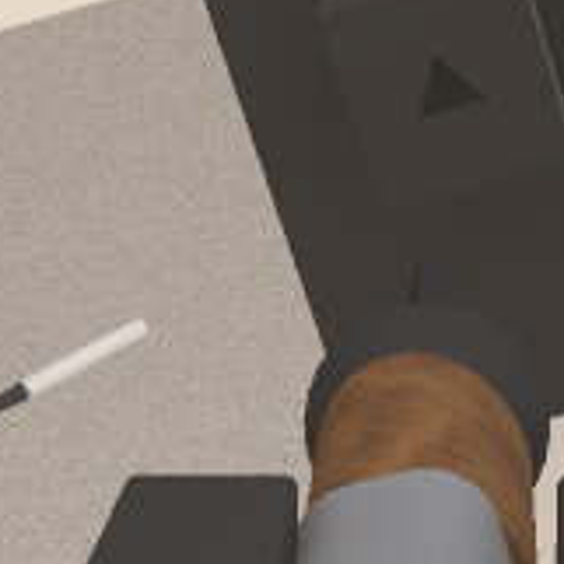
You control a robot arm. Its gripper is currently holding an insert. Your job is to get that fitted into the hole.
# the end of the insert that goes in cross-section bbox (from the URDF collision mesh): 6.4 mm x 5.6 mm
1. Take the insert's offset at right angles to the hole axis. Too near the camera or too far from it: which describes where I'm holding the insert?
Too far from it.

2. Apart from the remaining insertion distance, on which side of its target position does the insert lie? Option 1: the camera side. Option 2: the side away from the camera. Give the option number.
2

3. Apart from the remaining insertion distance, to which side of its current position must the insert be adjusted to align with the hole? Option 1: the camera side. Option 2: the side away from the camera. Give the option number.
1

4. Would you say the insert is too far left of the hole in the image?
Yes

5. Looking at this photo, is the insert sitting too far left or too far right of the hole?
It's sitting too far left.

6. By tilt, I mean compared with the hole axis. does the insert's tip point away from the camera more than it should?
yes

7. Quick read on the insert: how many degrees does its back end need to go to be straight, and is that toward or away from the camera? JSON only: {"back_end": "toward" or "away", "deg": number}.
{"back_end": "away", "deg": 2.0}

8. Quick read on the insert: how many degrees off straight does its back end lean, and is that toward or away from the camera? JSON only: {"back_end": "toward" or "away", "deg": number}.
{"back_end": "toward", "deg": 2.0}
